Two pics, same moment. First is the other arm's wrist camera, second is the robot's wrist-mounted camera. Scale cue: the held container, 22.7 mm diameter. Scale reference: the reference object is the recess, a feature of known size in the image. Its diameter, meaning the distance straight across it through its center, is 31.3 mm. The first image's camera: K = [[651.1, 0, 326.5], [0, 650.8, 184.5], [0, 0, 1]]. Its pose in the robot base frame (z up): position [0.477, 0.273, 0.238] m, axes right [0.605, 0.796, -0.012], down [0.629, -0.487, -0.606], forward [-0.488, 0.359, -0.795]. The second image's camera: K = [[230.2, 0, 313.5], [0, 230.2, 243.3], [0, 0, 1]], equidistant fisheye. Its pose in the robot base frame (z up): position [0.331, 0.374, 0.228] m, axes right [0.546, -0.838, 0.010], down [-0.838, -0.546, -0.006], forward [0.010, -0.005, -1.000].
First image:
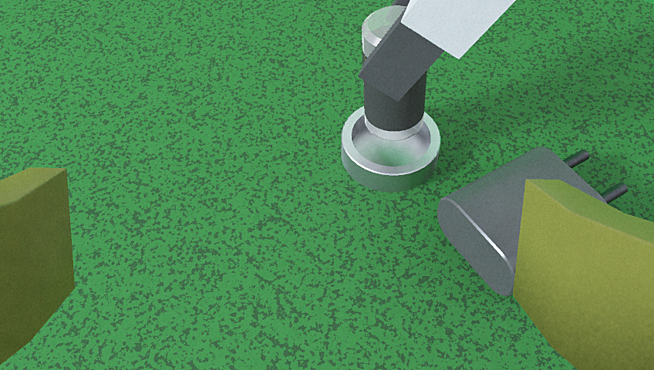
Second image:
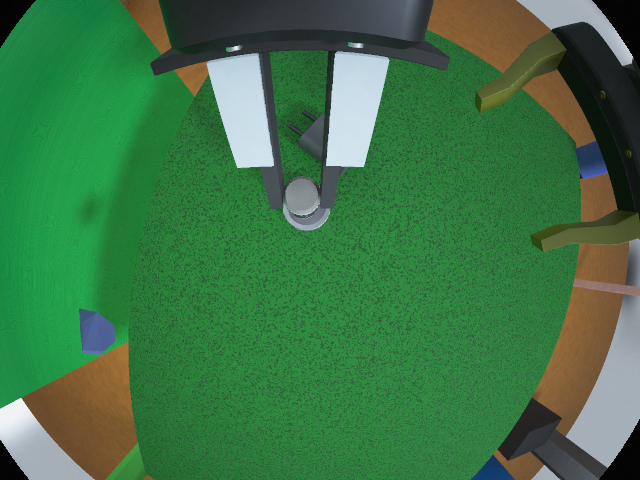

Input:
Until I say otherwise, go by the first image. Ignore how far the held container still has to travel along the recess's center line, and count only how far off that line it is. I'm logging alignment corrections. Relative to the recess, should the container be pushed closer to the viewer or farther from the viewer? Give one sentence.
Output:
It should be pushed closer to the viewer.
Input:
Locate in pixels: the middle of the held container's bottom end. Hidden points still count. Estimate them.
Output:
(393, 122)
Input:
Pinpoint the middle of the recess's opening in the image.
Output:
(391, 135)
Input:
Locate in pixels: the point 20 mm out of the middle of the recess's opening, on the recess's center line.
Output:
(394, 99)
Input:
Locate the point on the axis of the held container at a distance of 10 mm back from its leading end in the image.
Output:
(394, 104)
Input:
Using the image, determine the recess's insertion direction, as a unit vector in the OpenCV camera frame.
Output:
[0.01, 0.61, 0.80]
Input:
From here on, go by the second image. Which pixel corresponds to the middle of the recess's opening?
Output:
(306, 205)
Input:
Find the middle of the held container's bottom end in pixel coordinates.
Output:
(303, 204)
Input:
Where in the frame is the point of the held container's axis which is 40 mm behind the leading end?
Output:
(301, 196)
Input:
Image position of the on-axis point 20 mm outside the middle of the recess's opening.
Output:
(305, 201)
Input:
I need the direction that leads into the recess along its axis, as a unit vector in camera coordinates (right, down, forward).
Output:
[-0.01, 0.01, 1.00]
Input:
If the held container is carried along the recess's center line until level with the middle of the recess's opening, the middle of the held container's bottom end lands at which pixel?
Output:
(303, 205)
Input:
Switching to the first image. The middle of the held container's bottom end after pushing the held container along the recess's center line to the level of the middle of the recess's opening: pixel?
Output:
(392, 131)
